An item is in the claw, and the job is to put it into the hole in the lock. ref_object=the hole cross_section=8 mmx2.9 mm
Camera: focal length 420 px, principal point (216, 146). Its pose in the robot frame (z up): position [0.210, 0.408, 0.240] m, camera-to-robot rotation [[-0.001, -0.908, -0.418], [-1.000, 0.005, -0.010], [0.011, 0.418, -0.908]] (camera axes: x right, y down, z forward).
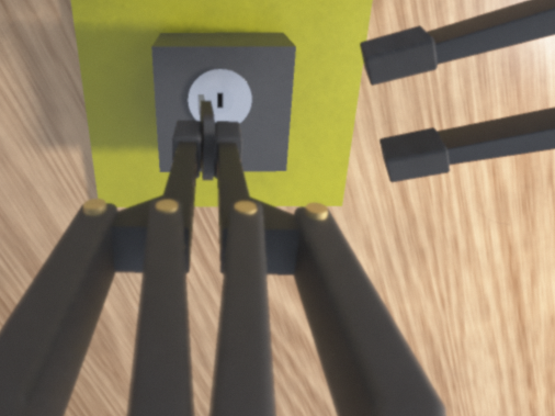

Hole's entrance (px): (220, 100)
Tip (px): (200, 100)
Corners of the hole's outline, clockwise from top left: (217, 92), (223, 92), (222, 108), (217, 108)
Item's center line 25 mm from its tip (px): (203, 120)
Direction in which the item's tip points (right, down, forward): [-0.08, -0.41, 0.91]
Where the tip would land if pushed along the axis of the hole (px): (201, 89)
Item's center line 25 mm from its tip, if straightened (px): (199, 121)
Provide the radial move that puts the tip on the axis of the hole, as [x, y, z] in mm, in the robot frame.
[-5.7, -9.0, 0.0]
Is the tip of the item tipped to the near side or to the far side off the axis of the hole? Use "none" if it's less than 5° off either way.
none
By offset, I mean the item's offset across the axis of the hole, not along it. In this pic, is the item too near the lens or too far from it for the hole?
Too near
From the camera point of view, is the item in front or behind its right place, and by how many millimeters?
In front, 5.6 mm
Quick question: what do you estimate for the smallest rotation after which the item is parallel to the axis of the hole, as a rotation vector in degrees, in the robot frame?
[-4, -1, 0]
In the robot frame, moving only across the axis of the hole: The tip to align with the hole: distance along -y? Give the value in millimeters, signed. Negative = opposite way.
+9.0
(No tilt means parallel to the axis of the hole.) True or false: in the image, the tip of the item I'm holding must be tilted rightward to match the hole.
True
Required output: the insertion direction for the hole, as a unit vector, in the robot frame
[0.00, 0.00, -1.00]
